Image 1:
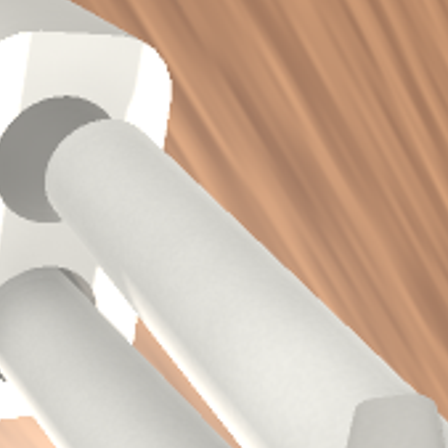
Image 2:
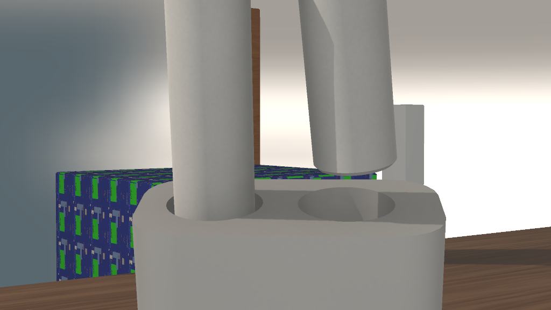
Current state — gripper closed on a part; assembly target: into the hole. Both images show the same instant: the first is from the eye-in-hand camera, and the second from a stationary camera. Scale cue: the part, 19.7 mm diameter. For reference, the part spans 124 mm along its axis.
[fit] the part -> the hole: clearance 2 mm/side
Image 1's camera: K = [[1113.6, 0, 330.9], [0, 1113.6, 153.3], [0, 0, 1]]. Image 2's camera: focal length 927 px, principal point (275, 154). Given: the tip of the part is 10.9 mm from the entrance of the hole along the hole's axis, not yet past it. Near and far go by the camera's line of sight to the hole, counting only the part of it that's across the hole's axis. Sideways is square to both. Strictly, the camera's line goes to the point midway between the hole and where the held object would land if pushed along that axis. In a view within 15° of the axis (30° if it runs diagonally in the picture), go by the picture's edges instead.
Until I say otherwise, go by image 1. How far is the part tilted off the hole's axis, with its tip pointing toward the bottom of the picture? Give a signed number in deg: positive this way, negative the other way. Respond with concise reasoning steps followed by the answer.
Tip at (99, 170)
50 mm back along its center line: (240, 324)
If it were straight, that would be at (253, 295)
The difference has a component of 31.5 px toward the bottom of the picture
At about 7.48 px/mm, that's 31.5 / 7.48 = 4.2 mm
Its tail end leans asin(4.2 / 50) = 5° that way, so its tip points toward the top of the picture
Answer: -5
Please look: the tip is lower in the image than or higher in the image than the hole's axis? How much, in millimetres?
3.1 mm higher
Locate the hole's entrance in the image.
(58, 160)
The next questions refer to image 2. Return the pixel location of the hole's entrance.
(346, 203)
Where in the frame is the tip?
(355, 164)
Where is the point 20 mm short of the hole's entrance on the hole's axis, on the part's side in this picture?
(347, 124)
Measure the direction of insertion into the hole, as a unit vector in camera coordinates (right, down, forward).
[0.01, 0.95, 0.30]
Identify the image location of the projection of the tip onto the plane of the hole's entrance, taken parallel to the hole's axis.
(354, 207)
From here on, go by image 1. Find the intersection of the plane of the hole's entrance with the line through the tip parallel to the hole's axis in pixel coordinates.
(73, 149)
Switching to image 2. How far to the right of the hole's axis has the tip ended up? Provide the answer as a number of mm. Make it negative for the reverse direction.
+2.0
